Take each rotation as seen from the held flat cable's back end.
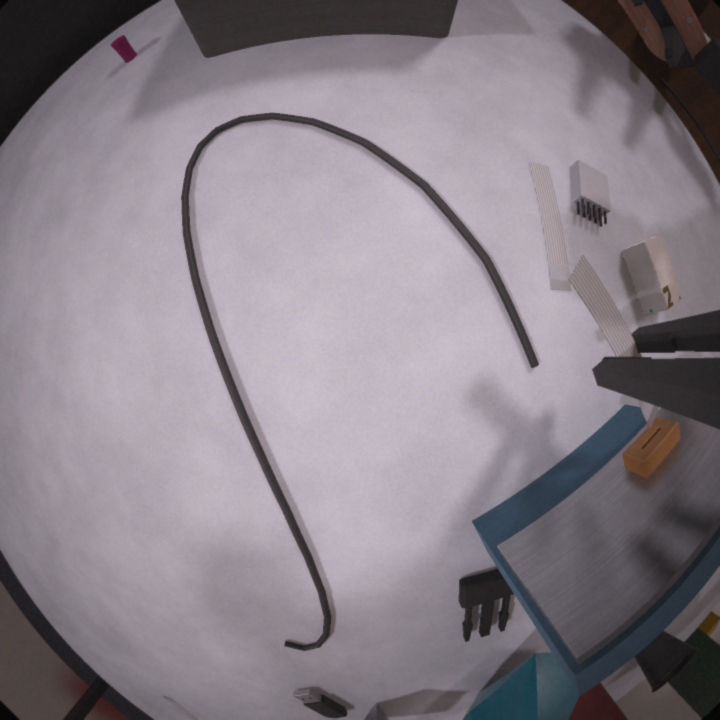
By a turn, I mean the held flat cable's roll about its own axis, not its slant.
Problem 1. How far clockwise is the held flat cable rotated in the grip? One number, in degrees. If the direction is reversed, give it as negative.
-9
